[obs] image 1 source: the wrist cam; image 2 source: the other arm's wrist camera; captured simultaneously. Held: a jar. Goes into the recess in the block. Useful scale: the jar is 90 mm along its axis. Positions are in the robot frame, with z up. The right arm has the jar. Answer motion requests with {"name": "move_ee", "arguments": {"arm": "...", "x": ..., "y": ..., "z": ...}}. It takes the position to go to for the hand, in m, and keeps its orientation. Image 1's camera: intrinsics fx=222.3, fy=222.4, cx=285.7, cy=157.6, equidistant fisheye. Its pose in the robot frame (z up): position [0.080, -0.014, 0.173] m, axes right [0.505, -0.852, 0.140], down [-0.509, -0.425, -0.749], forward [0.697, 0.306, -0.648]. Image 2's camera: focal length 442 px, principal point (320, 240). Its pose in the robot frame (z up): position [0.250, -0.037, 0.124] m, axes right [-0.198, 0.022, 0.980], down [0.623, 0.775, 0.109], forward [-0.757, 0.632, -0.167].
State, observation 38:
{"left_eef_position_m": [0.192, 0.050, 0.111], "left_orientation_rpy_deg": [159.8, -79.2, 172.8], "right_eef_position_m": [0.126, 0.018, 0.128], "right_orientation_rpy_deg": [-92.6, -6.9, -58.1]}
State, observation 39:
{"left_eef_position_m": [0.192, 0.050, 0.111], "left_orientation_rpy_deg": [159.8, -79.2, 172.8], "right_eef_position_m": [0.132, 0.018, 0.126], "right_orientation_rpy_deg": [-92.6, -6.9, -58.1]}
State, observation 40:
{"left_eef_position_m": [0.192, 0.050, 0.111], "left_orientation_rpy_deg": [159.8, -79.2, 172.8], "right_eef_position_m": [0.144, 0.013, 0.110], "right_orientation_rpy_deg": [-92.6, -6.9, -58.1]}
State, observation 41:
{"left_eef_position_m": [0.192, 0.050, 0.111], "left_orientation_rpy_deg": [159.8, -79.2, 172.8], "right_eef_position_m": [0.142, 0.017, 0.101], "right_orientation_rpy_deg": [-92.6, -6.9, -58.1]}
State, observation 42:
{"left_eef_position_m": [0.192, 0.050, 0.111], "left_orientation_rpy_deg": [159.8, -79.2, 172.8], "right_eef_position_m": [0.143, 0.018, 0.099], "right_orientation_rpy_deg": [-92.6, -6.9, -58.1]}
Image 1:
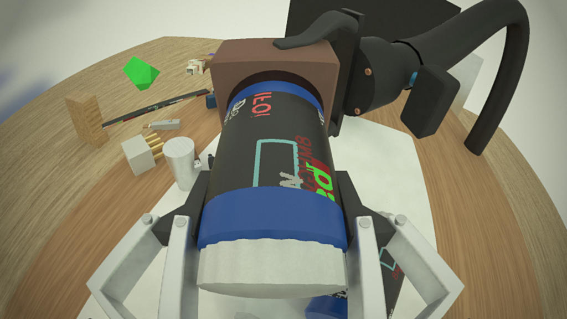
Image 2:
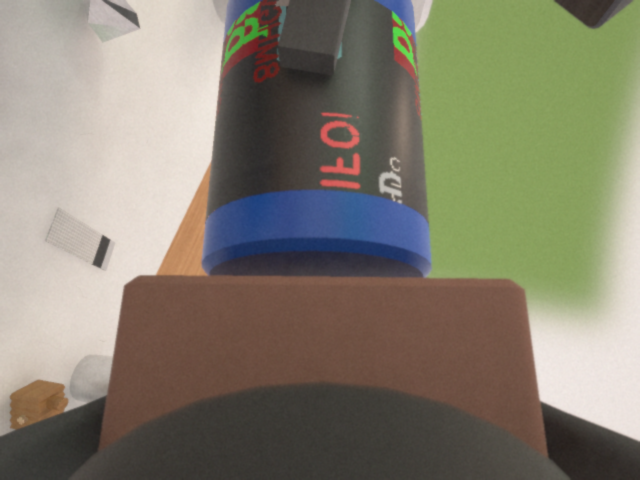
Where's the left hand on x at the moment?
0.192 m
